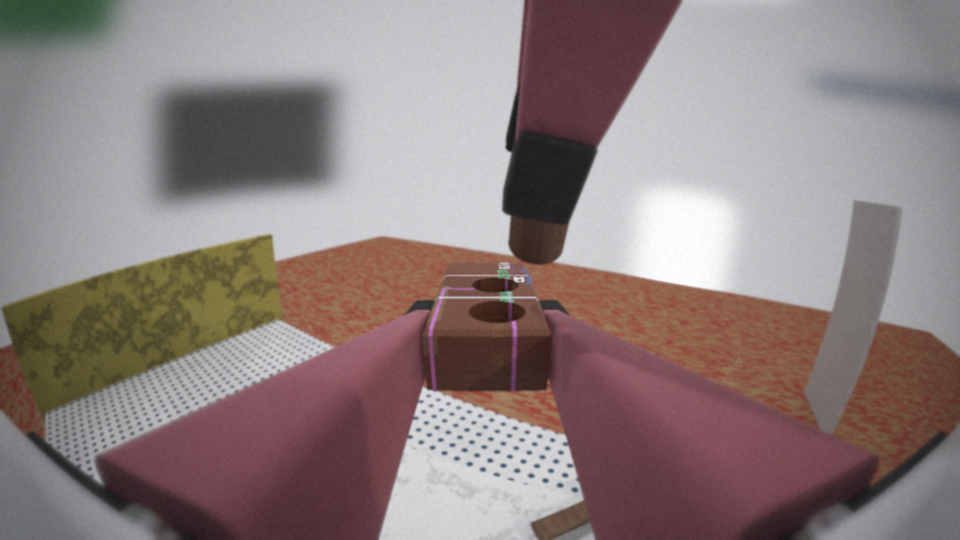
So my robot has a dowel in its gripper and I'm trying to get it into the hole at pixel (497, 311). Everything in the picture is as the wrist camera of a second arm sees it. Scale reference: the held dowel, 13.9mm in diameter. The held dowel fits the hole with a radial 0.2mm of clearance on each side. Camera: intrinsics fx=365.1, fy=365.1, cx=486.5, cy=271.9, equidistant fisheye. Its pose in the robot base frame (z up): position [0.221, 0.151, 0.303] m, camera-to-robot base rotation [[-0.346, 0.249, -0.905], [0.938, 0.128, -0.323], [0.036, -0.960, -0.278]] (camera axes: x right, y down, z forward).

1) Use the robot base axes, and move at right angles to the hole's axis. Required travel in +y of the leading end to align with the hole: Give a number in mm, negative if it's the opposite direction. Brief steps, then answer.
Move right ≈ -9.1 mm, along [-0.27, 0.96, 0.03]
Move away from the camera ≈ -6.0 mm, along [-0.96, -0.27, 0.01]
y: -9.1 × 0.96 + -6.0 × -0.27 = -7.1 mm
So: -7.1
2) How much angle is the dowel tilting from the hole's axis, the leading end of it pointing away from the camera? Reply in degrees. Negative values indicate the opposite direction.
31
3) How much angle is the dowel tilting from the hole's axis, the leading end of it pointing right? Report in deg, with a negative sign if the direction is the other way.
-4
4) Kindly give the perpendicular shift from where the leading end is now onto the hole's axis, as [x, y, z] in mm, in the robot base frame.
[8.2, -7.2, -0.4]
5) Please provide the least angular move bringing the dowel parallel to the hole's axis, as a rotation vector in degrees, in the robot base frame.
[12, -29, -1]
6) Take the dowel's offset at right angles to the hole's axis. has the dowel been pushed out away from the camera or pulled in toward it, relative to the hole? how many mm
pushed out away from the camera, 6.0 mm
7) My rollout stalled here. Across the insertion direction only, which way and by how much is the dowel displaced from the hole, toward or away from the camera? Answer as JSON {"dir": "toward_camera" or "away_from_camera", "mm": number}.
{"dir": "away_from_camera", "mm": 6.0}
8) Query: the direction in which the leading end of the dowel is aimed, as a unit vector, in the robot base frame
[-0.50, -0.18, -0.85]
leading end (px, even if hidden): [535, 247]
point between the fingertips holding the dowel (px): [533, 173]
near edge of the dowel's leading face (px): [534, 264]
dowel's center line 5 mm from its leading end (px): [537, 232]
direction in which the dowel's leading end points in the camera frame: [-0.02, 0.66, 0.75]
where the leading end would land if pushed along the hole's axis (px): [533, 303]
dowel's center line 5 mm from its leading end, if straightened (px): [535, 228]
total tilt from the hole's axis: 32°
